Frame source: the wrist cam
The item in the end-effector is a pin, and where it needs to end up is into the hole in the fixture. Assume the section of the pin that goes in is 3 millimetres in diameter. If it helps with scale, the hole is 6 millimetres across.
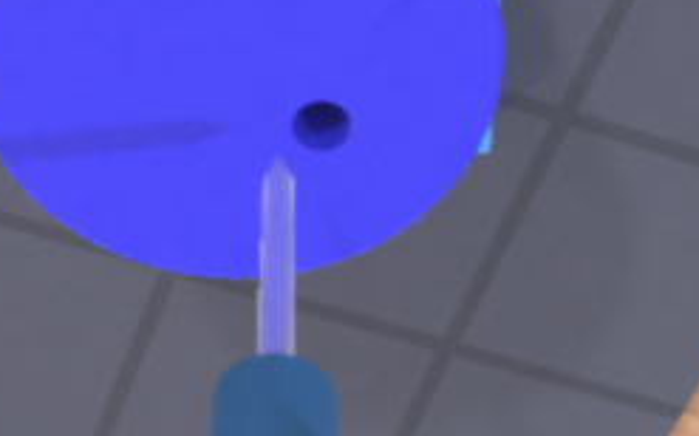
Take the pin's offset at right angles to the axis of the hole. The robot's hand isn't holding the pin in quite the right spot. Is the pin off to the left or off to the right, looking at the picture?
It's off to the left.
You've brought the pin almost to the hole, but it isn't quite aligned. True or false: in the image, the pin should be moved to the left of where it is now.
False
